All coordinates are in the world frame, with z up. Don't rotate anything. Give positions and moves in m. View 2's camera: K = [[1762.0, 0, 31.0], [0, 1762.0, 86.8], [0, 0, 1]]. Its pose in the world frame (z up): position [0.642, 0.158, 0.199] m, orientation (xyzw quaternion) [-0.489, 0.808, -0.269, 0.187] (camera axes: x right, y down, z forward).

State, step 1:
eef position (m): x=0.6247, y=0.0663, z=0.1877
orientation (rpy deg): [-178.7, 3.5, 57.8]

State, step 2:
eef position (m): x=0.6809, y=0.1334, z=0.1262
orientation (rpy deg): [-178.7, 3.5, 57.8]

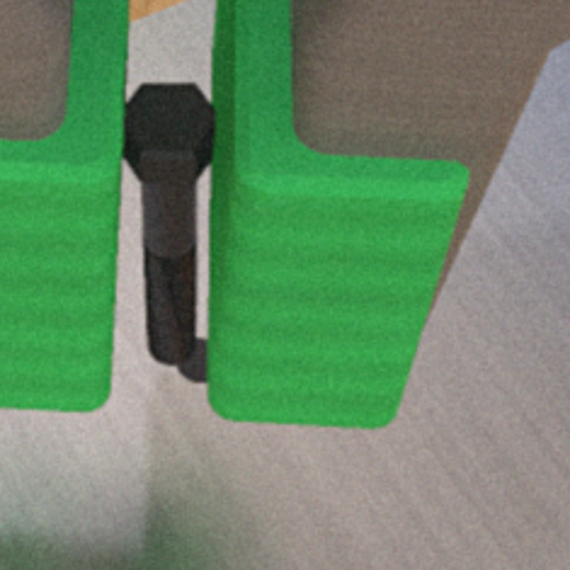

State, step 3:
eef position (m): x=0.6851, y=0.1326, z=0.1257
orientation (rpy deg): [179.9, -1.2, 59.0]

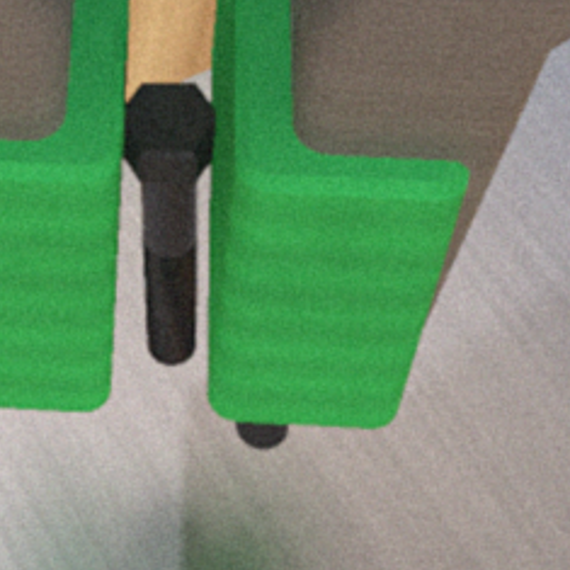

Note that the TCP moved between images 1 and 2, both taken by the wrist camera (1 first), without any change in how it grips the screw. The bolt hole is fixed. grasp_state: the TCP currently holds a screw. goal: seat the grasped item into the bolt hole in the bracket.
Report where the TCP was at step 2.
x=0.6809, y=0.1334, z=0.1262
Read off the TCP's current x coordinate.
0.6851
